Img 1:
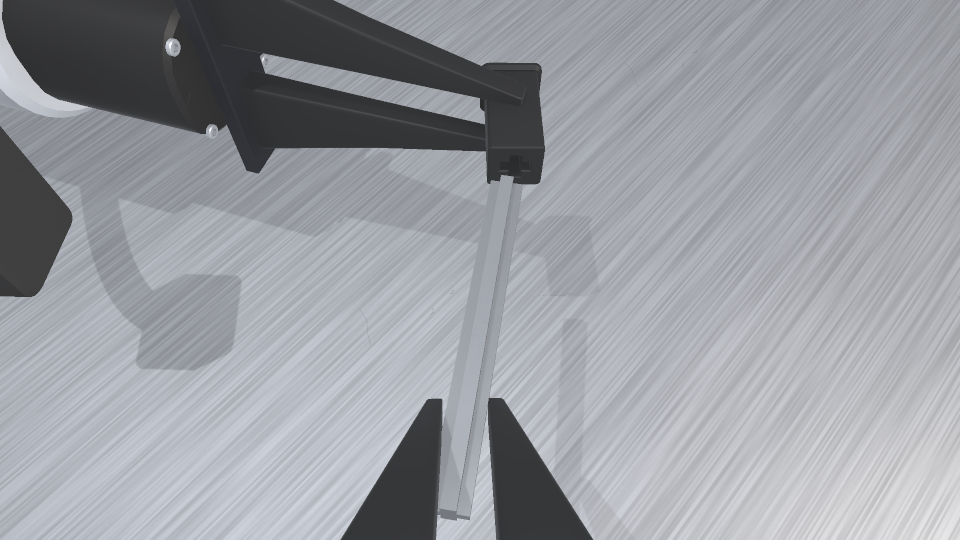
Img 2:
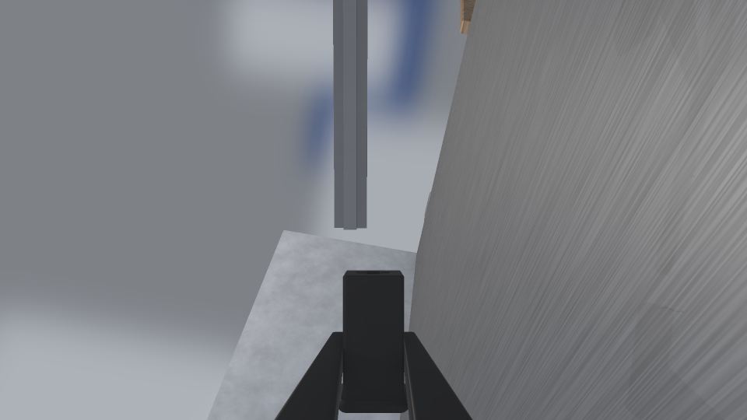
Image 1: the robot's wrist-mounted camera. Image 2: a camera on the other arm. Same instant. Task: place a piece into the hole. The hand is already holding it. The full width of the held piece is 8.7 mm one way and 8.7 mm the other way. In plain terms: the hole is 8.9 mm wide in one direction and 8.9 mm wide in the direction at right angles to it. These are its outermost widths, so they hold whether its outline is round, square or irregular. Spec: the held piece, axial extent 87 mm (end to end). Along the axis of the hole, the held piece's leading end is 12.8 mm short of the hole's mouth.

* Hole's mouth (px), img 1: [515, 166]
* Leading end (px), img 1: [506, 186]
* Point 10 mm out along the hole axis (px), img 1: [516, 193]
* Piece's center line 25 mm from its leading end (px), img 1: [493, 261]
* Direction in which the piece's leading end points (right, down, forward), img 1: [0.16, -0.83, 0.54]
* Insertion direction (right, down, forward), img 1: [-0.02, -0.84, 0.55]
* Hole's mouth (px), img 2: [373, 272]
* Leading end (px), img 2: [350, 226]
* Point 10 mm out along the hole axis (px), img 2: [373, 236]
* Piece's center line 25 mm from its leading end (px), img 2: [350, 134]
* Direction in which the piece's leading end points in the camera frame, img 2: [-0.01, 0.99, 0.14]
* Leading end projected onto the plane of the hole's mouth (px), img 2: [350, 273]
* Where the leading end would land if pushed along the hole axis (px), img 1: [504, 152]
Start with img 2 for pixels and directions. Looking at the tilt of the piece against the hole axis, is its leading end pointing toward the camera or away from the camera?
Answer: Away
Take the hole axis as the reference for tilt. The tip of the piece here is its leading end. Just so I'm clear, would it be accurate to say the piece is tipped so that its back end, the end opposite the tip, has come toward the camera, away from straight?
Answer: Yes
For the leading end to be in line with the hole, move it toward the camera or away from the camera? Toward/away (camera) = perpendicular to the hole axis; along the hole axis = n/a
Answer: Away
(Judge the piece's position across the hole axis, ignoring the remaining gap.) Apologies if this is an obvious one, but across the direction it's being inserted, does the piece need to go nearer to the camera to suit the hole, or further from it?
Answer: further
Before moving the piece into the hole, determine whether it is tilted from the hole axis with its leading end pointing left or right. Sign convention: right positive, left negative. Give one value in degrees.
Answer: 0
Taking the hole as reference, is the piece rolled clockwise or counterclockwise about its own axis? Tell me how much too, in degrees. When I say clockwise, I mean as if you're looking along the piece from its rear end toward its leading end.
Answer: 0°
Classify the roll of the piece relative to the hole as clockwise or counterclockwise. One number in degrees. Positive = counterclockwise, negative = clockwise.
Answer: 0
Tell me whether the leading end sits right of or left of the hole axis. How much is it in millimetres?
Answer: 6 mm left
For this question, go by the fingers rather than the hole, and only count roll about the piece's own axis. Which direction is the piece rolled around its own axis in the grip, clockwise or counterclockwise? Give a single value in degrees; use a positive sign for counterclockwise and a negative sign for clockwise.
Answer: 0
